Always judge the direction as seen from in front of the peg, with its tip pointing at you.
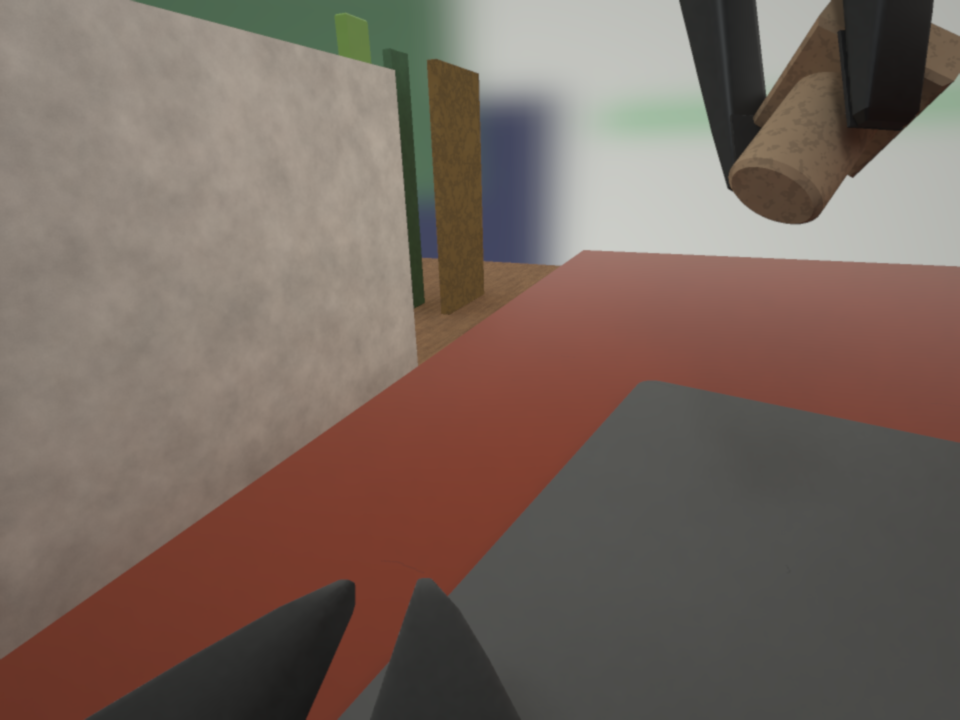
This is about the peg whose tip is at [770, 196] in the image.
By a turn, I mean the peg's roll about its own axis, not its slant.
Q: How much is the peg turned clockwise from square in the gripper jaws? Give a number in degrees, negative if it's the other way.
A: -19
